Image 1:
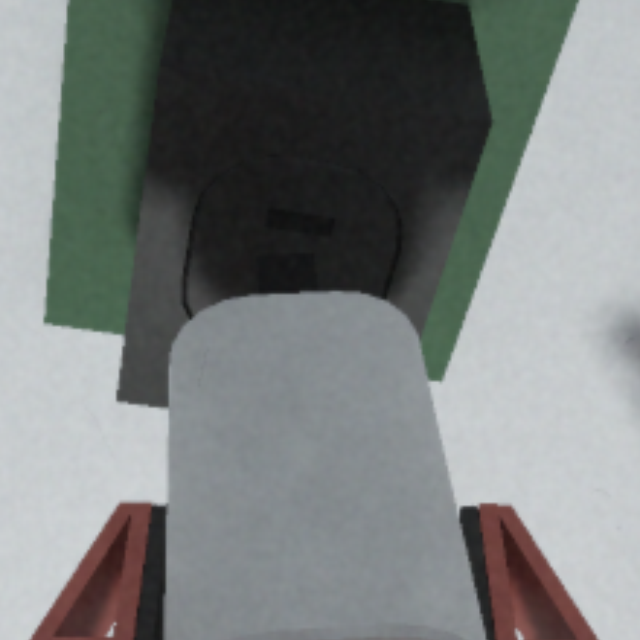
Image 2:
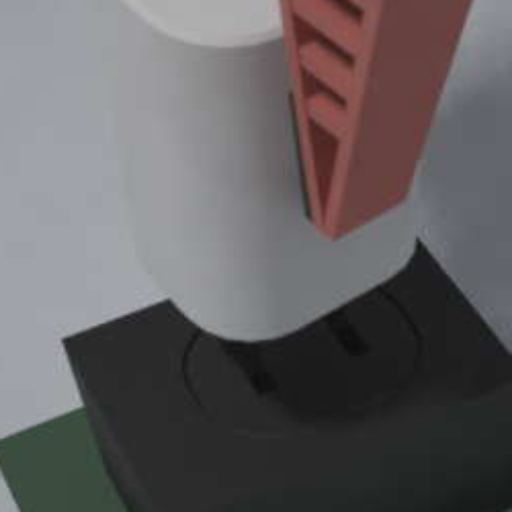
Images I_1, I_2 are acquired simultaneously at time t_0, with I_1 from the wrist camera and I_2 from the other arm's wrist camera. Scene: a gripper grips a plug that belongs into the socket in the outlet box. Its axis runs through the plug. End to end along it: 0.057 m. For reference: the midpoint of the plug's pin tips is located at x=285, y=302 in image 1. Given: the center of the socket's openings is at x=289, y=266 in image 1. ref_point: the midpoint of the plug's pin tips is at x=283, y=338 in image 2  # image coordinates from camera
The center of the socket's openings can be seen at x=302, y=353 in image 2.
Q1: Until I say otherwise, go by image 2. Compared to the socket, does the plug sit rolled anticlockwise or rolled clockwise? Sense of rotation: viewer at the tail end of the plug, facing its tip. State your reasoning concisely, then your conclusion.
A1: Across its tip, its midline runs from x=236, y=364 to x=329, y=312
Matched to the socket, that would run from x=230, y=357 to x=335, y=319
So it's rolled about 11° anticlockwise
Answer: Anticlockwise
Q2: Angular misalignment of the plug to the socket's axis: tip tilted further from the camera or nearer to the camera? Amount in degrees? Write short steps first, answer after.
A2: If it were straight, the plug would be seen about 44° from end-on
It's seen about 41° from end-on
Its tail end leans 44 - 41 = 3° nearer to the camera, so its tip points further from the camera
Answer: Further, 3°
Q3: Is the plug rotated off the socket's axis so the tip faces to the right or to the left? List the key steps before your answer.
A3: Tip at x=283, y=338
30 mm back along its center line: x=271, y=154
If it were straight, that would be at x=252, y=145
The difference has a component of 17.9 px to the right
At about 9.37 px/mm, that's 17.9 / 9.37 = 1.9 mm
Its tail end leans asin(1.9 / 30) = 4° that way, so its tip points to the left
Answer: Left
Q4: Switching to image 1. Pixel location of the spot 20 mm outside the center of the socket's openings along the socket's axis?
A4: x=286, y=387
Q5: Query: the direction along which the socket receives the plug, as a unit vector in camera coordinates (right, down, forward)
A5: [0.02, -0.64, 0.77]
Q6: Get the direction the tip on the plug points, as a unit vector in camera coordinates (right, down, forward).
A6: [-0.06, -0.61, 0.79]
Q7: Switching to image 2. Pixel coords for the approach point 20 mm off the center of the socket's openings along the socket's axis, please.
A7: x=285, y=236
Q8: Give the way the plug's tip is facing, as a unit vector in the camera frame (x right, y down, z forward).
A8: [-0.09, 0.59, 0.80]
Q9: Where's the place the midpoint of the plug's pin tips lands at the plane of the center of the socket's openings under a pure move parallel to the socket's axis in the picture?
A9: x=287, y=359
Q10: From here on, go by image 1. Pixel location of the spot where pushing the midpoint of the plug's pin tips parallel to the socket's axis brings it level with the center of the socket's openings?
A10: x=286, y=280
